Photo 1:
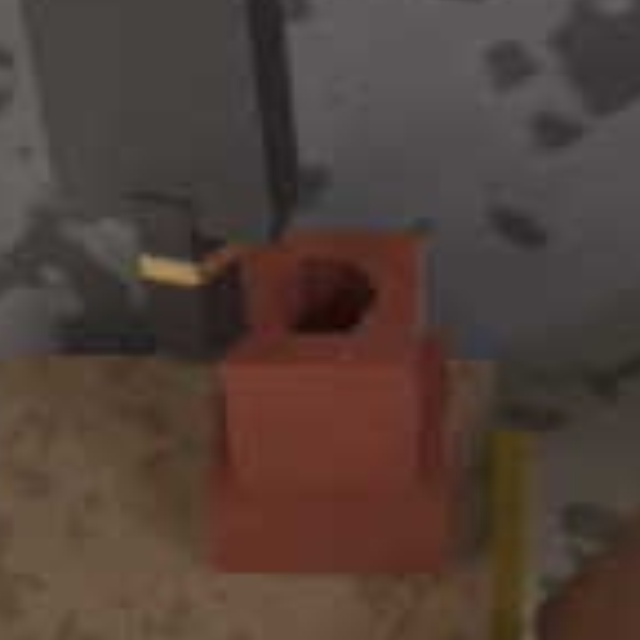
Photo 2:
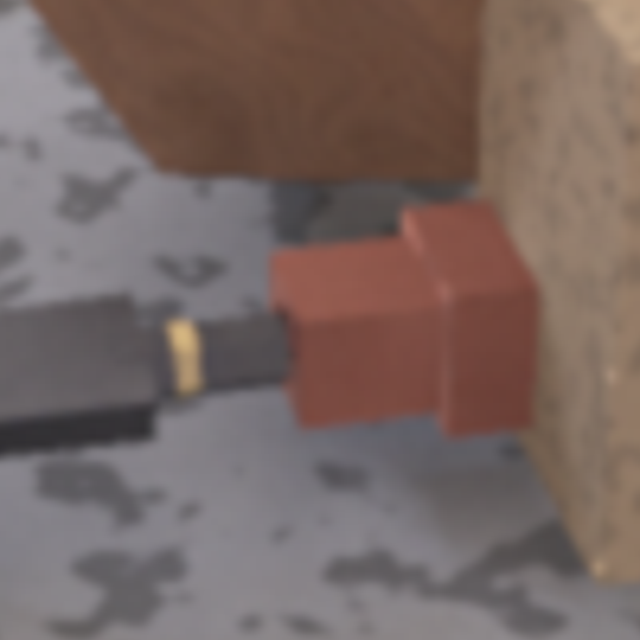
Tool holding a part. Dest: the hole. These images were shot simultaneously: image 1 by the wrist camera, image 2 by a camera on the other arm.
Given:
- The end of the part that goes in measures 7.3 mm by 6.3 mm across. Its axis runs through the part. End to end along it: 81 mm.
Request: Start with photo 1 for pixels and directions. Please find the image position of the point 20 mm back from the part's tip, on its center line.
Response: (170, 125)
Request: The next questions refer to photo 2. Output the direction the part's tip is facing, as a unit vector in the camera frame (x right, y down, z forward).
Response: [0.97, -0.10, 0.22]
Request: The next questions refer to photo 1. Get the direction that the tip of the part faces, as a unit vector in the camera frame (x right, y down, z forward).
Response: [-0.01, 0.71, 0.70]
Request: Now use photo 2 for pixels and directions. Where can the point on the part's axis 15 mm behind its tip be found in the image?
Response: (127, 367)
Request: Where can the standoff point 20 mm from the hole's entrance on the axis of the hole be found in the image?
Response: (83, 366)
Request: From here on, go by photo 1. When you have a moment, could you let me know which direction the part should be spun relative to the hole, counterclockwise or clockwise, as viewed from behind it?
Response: Counterclockwise
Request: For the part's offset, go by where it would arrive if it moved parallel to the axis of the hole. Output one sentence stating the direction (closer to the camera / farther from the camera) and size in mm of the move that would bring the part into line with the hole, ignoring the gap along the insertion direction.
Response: Move it 3 mm farther from the camera.
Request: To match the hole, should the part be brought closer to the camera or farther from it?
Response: Farther
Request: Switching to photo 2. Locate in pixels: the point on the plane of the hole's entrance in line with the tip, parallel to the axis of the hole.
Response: (303, 345)
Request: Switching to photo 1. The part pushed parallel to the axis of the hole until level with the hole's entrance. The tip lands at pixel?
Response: (200, 345)
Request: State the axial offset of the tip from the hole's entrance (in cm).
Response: 0.2
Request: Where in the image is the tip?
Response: (198, 327)
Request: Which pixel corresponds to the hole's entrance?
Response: (323, 295)
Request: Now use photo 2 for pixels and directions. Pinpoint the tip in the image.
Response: (283, 348)
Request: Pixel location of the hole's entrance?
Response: (284, 340)
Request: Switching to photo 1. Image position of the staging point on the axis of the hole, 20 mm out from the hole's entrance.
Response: (308, 96)
